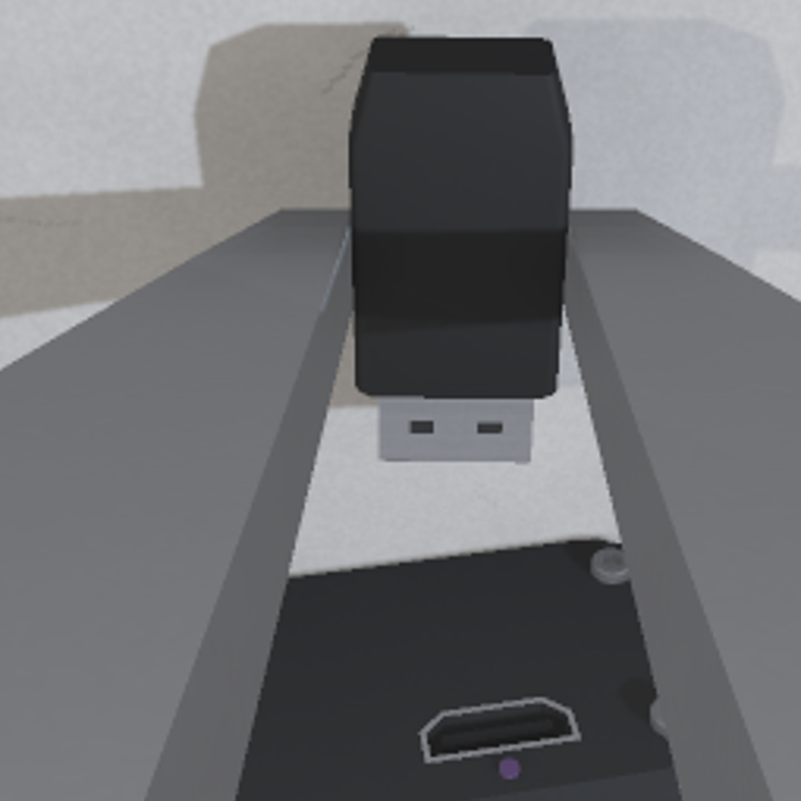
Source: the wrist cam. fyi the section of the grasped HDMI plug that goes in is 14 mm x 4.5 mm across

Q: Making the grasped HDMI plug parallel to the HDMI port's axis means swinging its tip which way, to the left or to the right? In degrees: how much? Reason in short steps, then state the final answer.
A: Tip at (455, 447)
30 mm back along its center line: (460, 165)
If it were straight, that would be at (454, 159)
The difference has a component of 5.9 px to the right
At about 12.14 px/mm, that's 5.9 / 12.14 = 0.5 mm
Its rear end leans asin(0.5 / 30) = 1° that way, so its tip points to the left
Final answer: right, 1 degree

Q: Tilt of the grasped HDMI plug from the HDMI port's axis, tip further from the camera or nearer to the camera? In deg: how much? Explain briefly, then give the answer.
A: Tip at (455, 447)
30 mm back along its center line: (460, 165)
If it were straight, that would be at (454, 159)
The difference has a component of 5.9 px nearer to the camera
At about 5.37 px/mm, that's 5.9 / 5.37 = 1.1 mm
Its rear end leans asin(1.1 / 30) = 2° that way, so its tip points further from the camera
Final answer: further, 2 degrees

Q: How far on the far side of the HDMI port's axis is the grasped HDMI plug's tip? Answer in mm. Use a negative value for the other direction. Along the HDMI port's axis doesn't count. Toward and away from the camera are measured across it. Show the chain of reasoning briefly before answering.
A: Tip at (455, 447), HDMI port at (497, 727)
Gap along the axis ≈ 27.5 mm
Pushed straight in, it lands at (455, 658)
Its miss has a component of 68.9 px further from the camera
Scale that way ≈ 7.64 px/mm
Offset = 68.9 / 7.64 = 9.0 mm
Final answer: +9.0

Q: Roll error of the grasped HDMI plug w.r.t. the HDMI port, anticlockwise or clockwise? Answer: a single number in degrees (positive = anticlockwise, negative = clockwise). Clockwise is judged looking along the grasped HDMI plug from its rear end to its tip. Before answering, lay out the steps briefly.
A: Across its tip, its midline runs from (380, 446) to (529, 448)
Matched to the HDMI port, that would run from (381, 456) to (527, 439)
So it's rolled about 11° clockwise
Final answer: -11
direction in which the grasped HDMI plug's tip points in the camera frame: [-0.02, 0.84, 0.54]
